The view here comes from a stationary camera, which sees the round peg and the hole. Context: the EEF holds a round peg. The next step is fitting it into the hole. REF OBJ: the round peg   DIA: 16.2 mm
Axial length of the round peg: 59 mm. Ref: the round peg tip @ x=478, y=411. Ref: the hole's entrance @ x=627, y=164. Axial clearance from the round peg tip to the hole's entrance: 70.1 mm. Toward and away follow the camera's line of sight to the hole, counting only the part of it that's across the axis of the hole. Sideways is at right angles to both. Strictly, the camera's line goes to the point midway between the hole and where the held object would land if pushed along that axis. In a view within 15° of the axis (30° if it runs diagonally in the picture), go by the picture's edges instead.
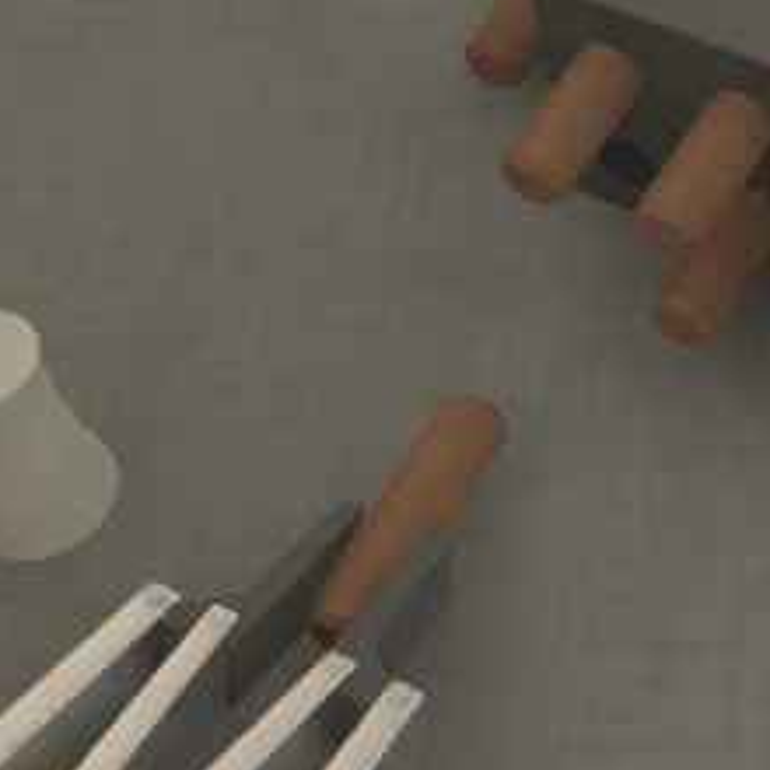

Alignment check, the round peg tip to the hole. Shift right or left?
Left

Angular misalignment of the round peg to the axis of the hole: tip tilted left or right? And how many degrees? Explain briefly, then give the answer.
Tip at x=478, y=411
50 mm back along its center line: x=357, y=604
If it were straight, that would be at x=349, y=599
The difference has a component of 9.8 px right
At about 4.86 px/mm, that's 9.8 / 4.86 = 2.0 mm
Its rear end leans asin(2.0 / 50) = 2° that way, so its tip points left
Final answer: Left, 2°
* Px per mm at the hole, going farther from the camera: 2.2
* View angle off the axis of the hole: 60°
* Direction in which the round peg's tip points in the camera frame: [0.40, -0.67, 0.62]
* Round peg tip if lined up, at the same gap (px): x=464, y=396
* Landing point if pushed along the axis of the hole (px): x=640, y=178
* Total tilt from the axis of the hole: 2°
